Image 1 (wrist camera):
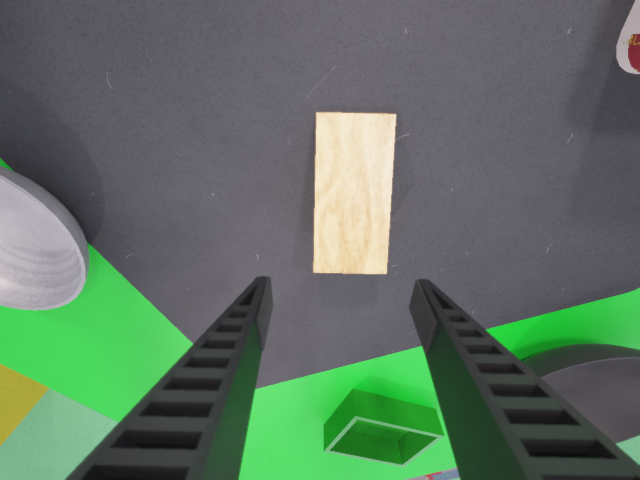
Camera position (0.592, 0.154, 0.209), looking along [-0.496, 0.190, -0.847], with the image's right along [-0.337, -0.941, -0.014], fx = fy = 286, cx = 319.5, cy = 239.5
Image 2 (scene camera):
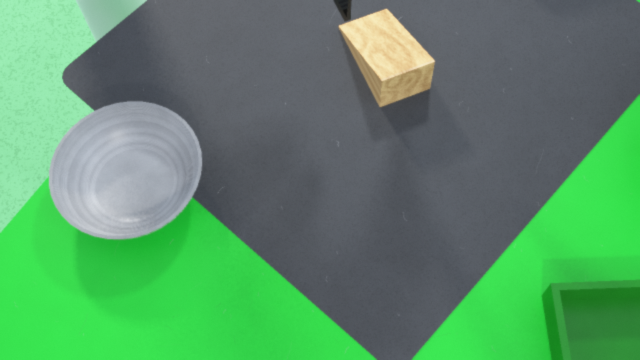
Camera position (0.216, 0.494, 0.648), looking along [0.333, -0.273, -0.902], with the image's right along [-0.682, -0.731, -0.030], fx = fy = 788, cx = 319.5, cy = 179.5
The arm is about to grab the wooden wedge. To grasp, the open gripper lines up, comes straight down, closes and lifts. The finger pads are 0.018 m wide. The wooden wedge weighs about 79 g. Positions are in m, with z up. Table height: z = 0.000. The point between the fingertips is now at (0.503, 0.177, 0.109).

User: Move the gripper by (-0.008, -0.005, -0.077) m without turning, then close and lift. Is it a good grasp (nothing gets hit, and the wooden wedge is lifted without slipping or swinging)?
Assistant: Yes
